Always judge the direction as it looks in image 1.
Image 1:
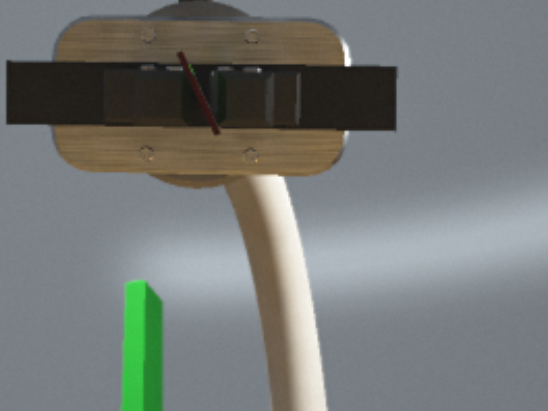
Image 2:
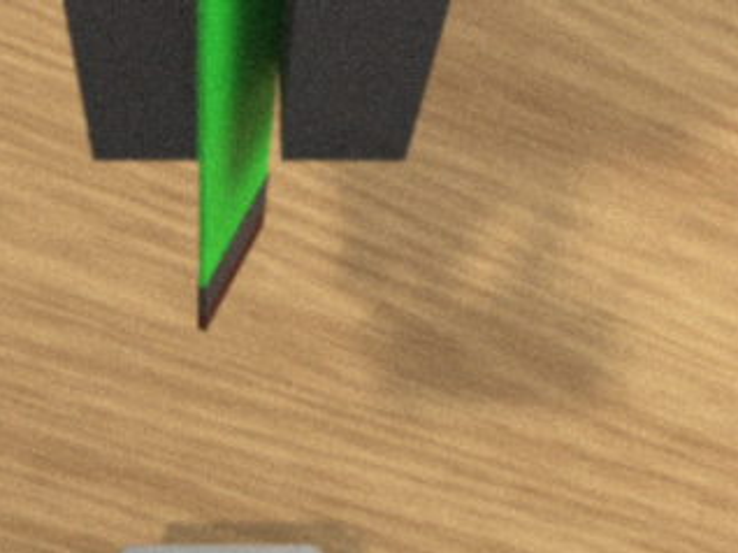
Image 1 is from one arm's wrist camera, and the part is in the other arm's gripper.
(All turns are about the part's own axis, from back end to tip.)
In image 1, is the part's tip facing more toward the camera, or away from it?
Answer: toward

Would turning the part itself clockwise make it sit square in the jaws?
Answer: yes

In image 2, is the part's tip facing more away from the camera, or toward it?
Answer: away
